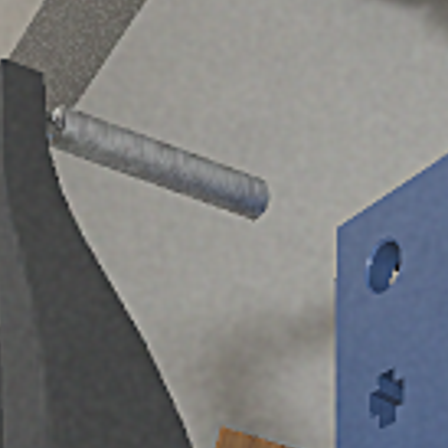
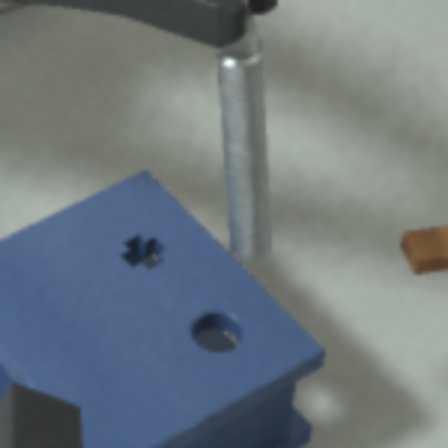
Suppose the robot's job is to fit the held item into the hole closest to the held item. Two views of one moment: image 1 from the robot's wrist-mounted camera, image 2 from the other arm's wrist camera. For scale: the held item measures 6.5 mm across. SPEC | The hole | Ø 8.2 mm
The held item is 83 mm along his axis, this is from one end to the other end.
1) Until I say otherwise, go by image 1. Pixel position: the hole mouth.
(382, 265)
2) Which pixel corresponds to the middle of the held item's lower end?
(259, 200)
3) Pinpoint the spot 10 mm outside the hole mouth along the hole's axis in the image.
(328, 236)
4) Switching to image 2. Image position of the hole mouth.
(217, 330)
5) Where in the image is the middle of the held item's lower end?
(251, 248)
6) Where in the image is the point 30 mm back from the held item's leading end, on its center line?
(241, 92)
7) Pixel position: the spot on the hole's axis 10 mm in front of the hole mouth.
(221, 291)
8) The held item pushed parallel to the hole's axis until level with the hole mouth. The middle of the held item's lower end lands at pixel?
(240, 333)
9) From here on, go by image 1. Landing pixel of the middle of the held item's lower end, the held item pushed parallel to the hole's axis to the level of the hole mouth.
(370, 258)
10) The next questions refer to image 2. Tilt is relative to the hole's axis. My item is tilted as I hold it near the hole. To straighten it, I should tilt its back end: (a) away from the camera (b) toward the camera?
b
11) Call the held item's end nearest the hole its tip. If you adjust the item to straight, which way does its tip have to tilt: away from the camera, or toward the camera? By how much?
Away from the camera, 6 degrees
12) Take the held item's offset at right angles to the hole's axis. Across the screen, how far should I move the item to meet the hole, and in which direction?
3.8 mm to the left
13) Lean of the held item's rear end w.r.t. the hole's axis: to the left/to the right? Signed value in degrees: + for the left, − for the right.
8
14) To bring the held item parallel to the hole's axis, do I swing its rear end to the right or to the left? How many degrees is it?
Right, 8°
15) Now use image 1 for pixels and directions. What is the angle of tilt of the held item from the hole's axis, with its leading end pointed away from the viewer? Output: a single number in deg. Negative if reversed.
7
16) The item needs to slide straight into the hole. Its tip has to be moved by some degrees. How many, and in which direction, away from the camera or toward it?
7 degrees, toward the camera.
